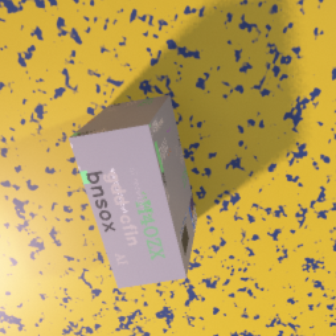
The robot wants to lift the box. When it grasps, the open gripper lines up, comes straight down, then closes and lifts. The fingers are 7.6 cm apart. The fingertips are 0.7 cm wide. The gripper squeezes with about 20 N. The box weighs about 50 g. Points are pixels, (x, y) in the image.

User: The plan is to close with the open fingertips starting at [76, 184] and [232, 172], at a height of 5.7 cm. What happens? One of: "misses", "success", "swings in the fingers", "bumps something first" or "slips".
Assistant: success
